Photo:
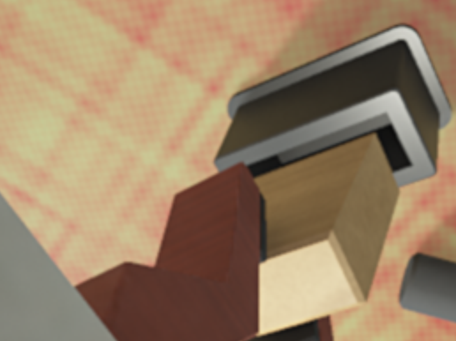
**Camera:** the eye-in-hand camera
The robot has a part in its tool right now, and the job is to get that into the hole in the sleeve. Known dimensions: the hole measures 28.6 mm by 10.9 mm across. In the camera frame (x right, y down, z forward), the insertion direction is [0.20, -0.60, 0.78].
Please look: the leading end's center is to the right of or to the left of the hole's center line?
left
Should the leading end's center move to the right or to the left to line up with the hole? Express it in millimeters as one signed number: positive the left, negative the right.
-2
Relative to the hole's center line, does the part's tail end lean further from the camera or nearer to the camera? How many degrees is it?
nearer, 9°
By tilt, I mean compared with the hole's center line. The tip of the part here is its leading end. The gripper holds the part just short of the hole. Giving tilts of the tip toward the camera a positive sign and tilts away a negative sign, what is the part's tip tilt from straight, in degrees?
-9°
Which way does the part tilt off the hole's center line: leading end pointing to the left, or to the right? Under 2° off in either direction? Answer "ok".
right
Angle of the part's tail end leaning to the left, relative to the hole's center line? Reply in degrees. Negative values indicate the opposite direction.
6
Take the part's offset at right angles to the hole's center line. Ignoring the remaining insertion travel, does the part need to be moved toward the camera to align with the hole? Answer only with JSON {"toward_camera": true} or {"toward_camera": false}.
{"toward_camera": false}
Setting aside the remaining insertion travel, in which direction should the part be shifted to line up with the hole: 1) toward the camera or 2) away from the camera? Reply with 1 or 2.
2
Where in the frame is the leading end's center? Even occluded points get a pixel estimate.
[303, 191]
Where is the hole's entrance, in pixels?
[321, 167]
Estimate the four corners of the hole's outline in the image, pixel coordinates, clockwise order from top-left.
[235, 169], [386, 111], [413, 166], [264, 217]
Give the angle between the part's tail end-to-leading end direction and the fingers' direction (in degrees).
16°
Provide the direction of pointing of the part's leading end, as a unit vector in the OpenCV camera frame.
[0.26, -0.44, 0.86]
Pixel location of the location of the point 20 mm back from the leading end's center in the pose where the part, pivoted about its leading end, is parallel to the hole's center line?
[280, 274]
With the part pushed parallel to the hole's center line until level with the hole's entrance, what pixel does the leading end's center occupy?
[320, 132]
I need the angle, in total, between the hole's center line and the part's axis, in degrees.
11°
